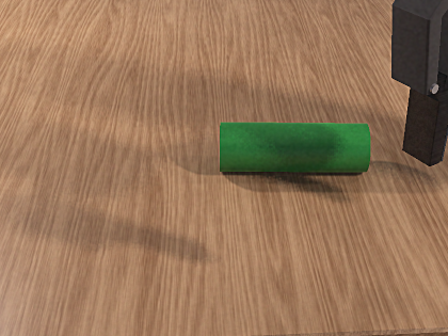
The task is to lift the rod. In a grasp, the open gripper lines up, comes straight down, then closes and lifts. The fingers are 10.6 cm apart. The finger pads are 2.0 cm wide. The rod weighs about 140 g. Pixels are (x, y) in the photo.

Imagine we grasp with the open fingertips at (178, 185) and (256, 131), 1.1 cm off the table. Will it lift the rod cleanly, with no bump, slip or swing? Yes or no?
No
